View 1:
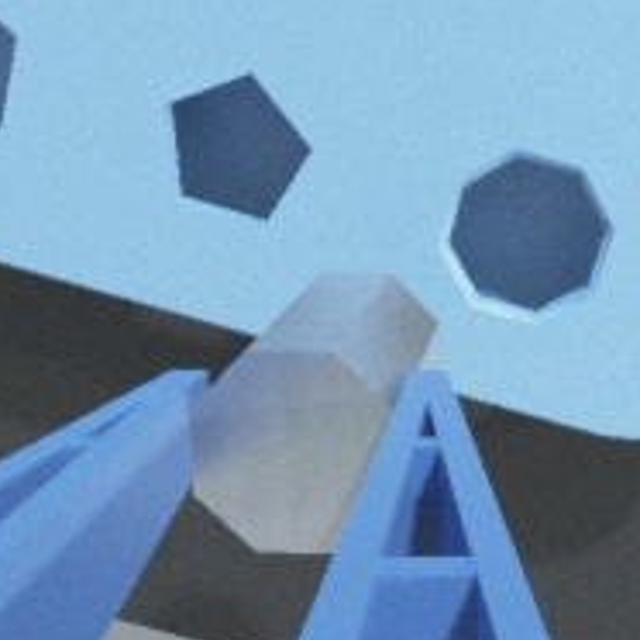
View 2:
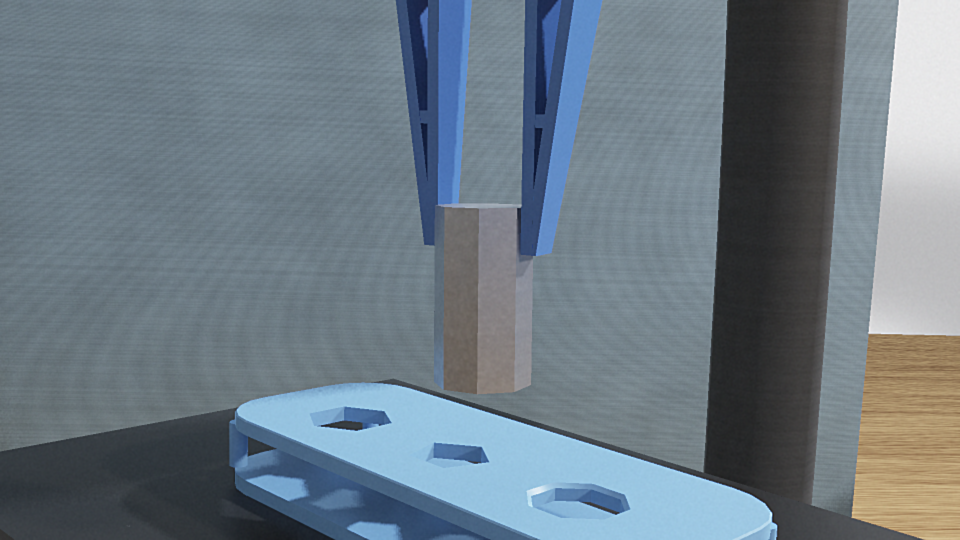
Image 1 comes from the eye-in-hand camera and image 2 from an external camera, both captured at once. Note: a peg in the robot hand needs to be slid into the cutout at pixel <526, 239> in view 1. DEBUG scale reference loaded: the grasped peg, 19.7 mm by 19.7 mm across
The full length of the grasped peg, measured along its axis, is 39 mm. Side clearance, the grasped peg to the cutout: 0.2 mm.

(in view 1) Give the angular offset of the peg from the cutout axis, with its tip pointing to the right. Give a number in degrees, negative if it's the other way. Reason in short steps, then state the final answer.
Tip at (358, 354)
30 mm back along its center line: (311, 427)
If it were straight, that would be at (323, 430)
The difference has a component of 11.5 px to the left
At about 10.06 px/mm, that's 11.5 / 10.06 = 1.1 mm
Its back end leans asin(1.1 / 30) = 2° that way, so its tip points to the right
Final answer: 2
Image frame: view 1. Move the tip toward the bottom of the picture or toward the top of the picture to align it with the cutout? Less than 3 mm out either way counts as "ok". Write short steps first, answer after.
Tip at (358, 354), cutout at (526, 239)
Gap along the axis ≈ 25.2 mm
Pushed straight in, it lands at (380, 307)
Its miss has a component of 68.8 px toward the bottom of the picture
Scale that way ≈ 7.33 px/mm
Offset = 68.8 / 7.33 = 9.4 mm
Final answer: up
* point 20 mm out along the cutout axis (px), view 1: (525, 267)
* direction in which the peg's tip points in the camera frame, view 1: [0.04, -0.30, 0.95]
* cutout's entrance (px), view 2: (577, 499)
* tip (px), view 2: (482, 383)
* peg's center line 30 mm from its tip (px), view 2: (483, 245)
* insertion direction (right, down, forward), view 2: [-0.04, 0.99, 0.14]
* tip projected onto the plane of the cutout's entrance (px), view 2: (477, 494)
